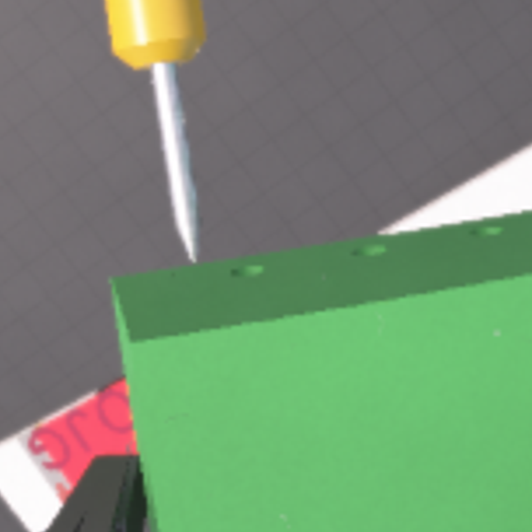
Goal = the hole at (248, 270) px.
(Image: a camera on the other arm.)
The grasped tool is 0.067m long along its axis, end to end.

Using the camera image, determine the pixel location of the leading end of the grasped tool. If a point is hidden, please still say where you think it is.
[194, 261]
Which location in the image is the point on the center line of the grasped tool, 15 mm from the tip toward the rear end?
[171, 121]
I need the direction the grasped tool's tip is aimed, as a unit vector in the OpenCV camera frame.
[0.16, 0.99, -0.06]
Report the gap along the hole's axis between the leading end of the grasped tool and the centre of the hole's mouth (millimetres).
0.2
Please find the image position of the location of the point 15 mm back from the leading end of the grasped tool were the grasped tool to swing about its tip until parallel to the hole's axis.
[175, 122]
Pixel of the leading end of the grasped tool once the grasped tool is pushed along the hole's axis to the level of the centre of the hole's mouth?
[194, 263]
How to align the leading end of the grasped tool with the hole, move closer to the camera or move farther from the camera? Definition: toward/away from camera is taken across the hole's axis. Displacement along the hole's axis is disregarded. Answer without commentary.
closer
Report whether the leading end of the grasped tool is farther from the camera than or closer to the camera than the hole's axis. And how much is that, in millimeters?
5.8 mm farther
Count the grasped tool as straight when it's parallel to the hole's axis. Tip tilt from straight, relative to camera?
12° toward the camera.
